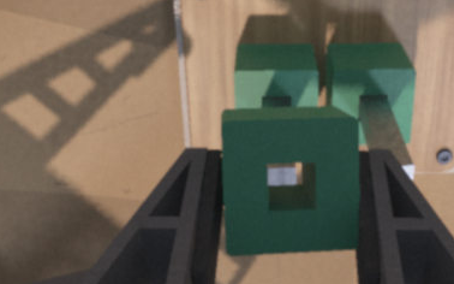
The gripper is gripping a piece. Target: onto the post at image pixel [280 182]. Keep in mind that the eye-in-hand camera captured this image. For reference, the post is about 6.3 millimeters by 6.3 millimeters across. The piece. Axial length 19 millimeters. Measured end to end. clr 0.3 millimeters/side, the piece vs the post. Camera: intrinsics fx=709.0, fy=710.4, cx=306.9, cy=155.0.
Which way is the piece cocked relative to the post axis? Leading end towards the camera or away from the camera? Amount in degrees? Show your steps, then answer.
If it were straight, the piece would be seen about 29° from end-on
It's seen about 11° from end-on
Its rear end leans 29 - 11 = 18° towards the camera, so its leading end points away from the camera
So: away, 18°
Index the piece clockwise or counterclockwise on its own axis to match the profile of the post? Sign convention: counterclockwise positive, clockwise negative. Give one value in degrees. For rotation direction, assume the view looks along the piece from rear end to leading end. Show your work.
Across its leading end, its midline runs from (223, 167) to (338, 162)
Matched to the post, that would run from (223, 167) to (338, 162)
So it's rolled about 0°
So: 0
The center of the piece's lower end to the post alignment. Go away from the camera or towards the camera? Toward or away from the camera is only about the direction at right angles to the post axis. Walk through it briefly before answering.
Leading end at (281, 165), post at (280, 182)
Gap along the axis ≈ 14.1 mm
Pushed straight on, it lands at (279, 129)
Its miss has a component of 53.0 px towards the camera
Scale that way ≈ 4.57 px/mm
Offset = 53.0 / 4.57 = 11.6 mm
So: away
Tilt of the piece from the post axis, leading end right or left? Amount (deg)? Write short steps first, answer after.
Leading end at (281, 165)
10 mm back along its center line: (286, 175)
If it were straight, that would be at (282, 195)
The difference has a component of 4.5 px right
At about 6.3 px/mm, that's 4.5 / 6.3 = 0.7 mm
Its rear end leans asin(0.7 / 10) = 4° that way, so its leading end points left
So: left, 4°
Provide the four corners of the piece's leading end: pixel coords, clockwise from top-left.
(221, 108), (337, 105), (339, 218), (225, 224)
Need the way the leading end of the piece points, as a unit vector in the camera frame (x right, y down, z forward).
[-0.12, -0.15, 0.98]
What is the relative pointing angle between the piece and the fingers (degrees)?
34°
